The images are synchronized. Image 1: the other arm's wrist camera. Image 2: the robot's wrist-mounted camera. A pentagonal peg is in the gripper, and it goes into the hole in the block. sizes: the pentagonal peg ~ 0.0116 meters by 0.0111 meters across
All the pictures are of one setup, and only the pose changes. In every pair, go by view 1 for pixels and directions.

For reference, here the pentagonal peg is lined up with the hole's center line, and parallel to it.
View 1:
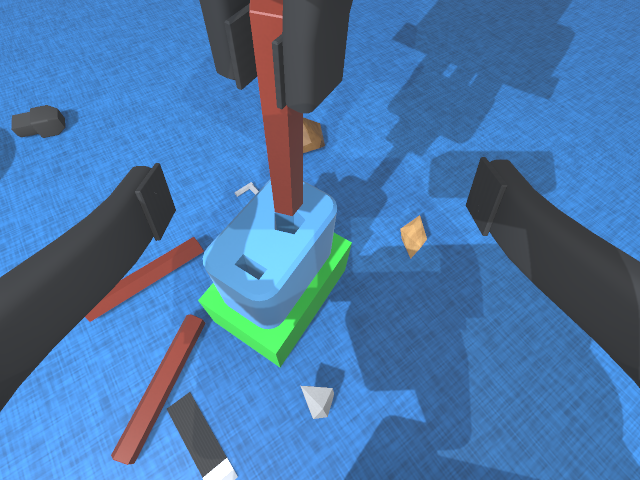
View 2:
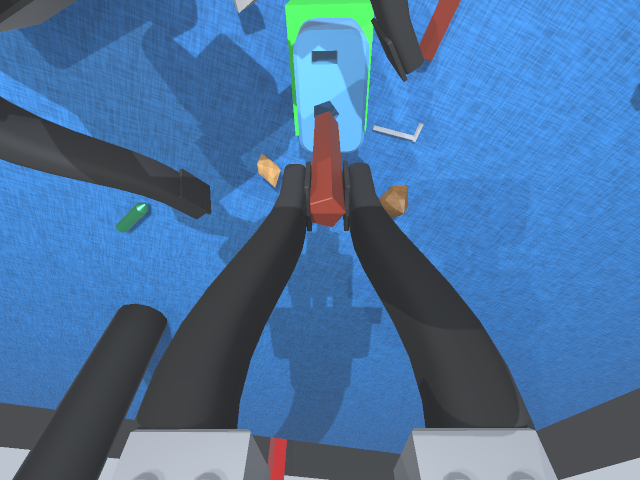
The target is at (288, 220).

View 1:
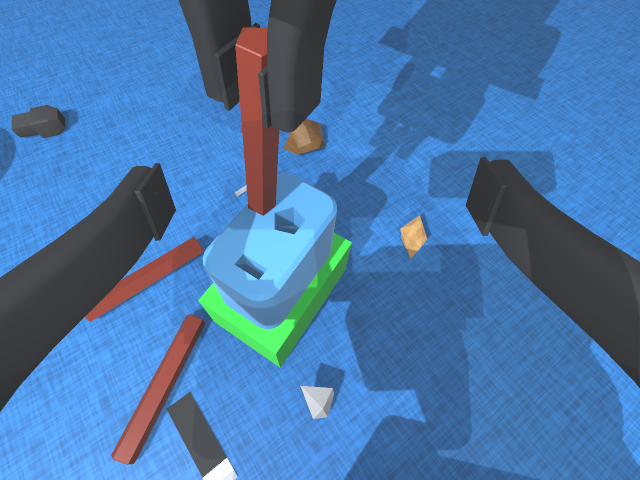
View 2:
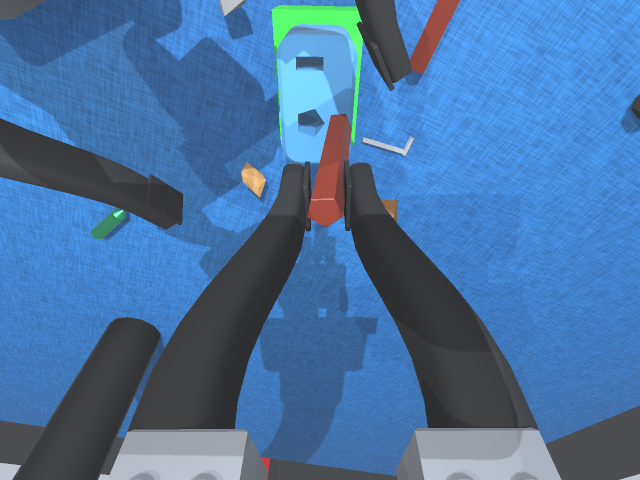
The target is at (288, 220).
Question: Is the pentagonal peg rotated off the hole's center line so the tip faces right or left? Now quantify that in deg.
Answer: 5° left
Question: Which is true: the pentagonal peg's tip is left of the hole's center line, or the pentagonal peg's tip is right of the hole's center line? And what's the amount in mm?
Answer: 10.4 mm left
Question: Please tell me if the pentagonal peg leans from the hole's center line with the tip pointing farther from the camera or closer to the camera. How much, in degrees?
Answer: 3° farther
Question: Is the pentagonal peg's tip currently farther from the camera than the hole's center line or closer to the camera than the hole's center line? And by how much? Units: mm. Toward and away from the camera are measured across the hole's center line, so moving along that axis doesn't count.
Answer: 9.5 mm farther
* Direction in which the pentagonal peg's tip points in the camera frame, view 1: [-0.13, 0.45, 0.89]
